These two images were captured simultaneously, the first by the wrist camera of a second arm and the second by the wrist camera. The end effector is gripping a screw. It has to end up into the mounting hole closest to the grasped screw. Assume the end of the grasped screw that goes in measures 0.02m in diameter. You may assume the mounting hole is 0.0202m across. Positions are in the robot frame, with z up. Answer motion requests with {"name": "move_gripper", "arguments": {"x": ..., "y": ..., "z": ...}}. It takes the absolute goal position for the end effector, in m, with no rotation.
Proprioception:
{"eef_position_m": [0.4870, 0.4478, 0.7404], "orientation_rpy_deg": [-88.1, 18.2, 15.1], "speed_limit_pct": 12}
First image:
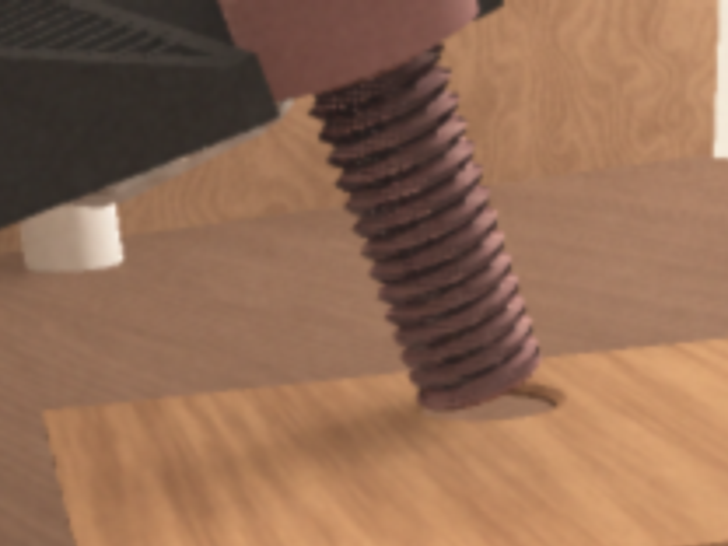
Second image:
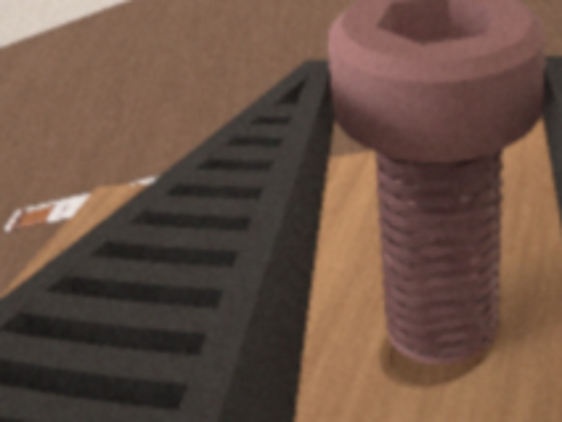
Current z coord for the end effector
0.7404 m
